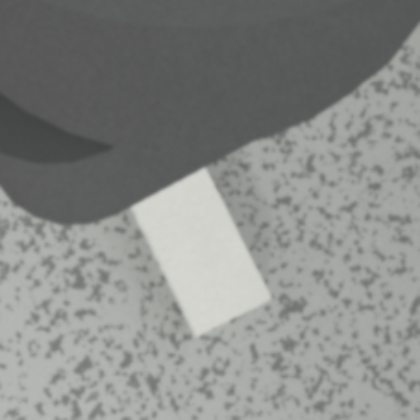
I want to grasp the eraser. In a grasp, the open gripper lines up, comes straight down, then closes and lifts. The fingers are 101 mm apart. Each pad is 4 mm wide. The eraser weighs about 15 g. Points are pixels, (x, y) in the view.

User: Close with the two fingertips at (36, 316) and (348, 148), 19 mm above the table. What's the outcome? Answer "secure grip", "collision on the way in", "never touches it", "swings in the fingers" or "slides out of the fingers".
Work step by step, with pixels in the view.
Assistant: Way in: clear.
Between the pads: nothing. They close 6 mm short of it.
Answer: never touches it
